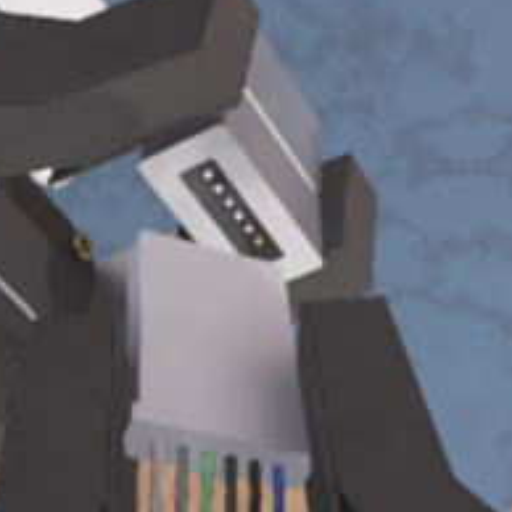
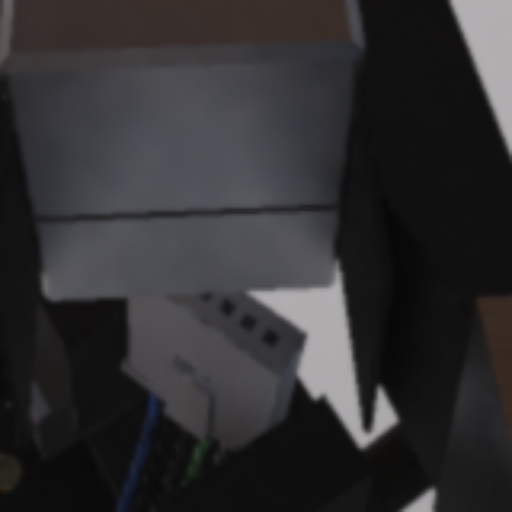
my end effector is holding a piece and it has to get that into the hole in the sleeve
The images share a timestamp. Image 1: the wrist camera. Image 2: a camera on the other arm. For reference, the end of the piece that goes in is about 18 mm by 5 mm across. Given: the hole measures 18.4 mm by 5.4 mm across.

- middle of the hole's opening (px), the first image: [233, 216]
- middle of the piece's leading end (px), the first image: [206, 262]
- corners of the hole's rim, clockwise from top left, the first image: [175, 174], [213, 156], [287, 256], [251, 271]
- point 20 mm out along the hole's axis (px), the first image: [224, 327]
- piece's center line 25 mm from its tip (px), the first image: [216, 421]
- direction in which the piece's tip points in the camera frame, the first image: [-0.06, -0.63, 0.77]
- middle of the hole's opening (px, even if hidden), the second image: [188, 229]
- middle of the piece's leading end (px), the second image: [215, 300]
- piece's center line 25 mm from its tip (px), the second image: [206, 386]
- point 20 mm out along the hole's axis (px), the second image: [192, 332]
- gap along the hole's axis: 1.0 cm
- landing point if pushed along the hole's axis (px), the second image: [215, 245]
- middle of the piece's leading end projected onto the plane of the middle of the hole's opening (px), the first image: [212, 208]
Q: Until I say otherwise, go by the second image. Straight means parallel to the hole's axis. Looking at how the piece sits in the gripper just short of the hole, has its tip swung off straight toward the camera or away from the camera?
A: Its tip has swung 6° toward the camera.
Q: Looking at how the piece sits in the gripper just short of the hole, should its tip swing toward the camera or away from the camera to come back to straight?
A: Its tip should swing 6° away from the camera.
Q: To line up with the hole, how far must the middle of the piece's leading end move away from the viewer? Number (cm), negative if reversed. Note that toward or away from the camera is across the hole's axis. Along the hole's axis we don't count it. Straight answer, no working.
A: 0.2
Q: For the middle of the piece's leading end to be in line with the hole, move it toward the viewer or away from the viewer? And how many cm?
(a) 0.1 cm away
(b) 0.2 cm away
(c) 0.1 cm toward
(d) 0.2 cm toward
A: b
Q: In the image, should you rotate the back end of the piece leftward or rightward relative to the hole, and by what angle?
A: Rightward, 3°
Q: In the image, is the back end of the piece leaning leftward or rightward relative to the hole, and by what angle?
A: Leftward, 3°
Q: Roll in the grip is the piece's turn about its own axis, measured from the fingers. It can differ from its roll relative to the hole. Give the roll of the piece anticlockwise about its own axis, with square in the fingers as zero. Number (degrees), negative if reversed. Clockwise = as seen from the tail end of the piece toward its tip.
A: -23
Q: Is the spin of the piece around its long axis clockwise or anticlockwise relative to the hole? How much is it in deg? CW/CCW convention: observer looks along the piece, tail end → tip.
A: anticlockwise, 37°
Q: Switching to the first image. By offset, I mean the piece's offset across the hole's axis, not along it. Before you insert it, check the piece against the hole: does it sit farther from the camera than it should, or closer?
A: Closer
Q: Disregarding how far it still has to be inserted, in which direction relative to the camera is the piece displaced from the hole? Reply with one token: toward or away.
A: toward
